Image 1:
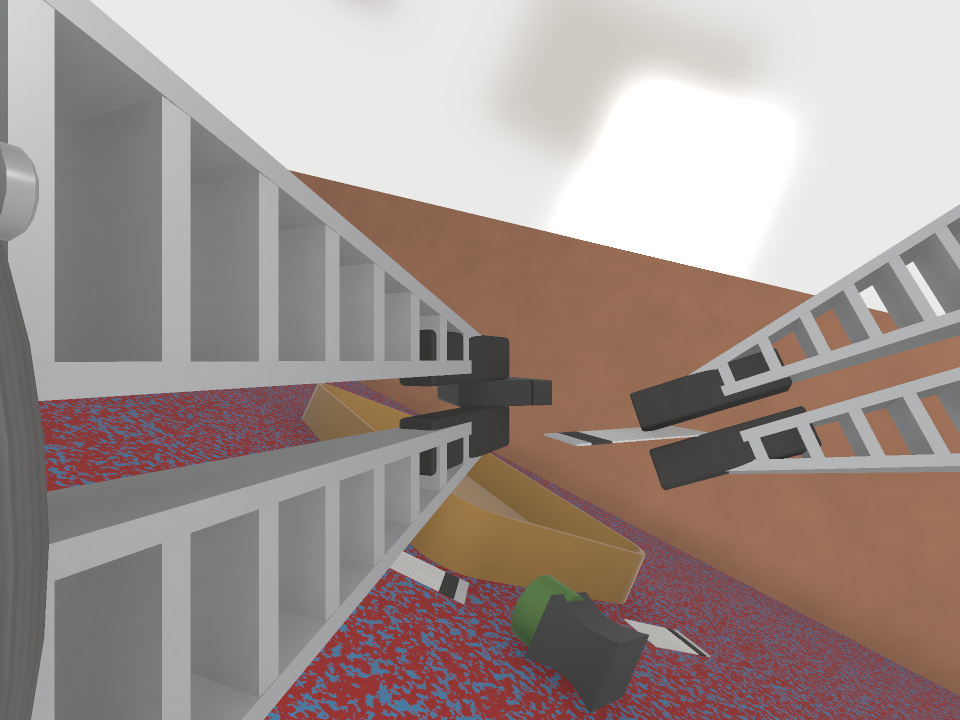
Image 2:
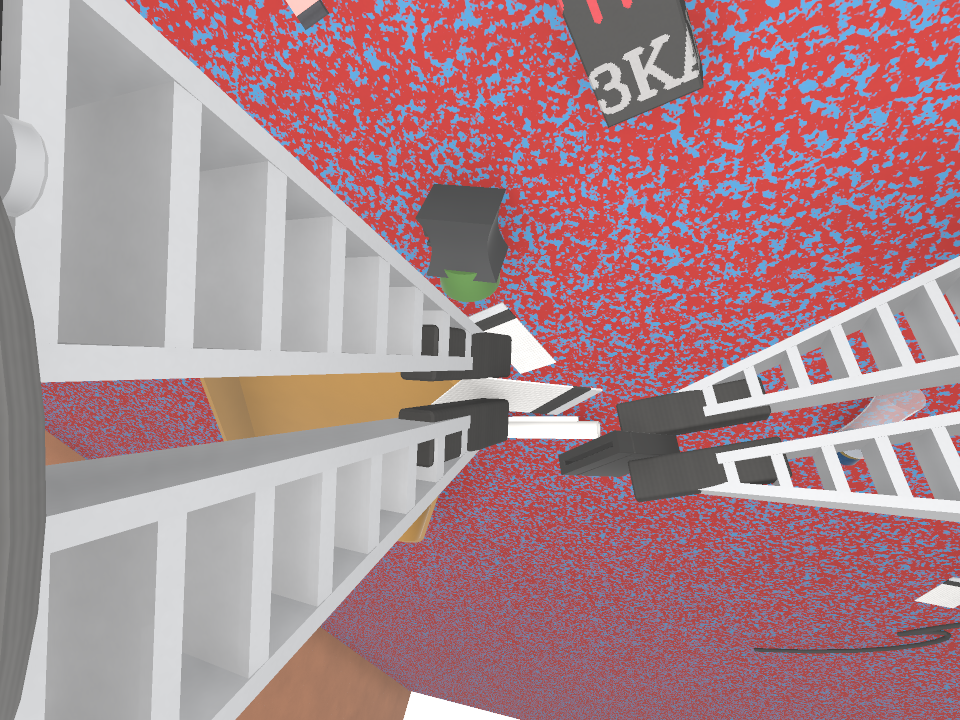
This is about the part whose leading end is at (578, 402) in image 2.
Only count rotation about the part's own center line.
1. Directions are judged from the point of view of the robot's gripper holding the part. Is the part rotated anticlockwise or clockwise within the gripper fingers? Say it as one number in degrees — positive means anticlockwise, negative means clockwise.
25.0
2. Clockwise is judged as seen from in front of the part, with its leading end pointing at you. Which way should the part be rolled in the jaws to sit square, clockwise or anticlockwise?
Anticlockwise
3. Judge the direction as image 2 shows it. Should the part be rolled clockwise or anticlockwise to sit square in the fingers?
Clockwise
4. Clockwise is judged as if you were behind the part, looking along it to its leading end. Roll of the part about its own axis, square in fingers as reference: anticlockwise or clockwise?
Anticlockwise
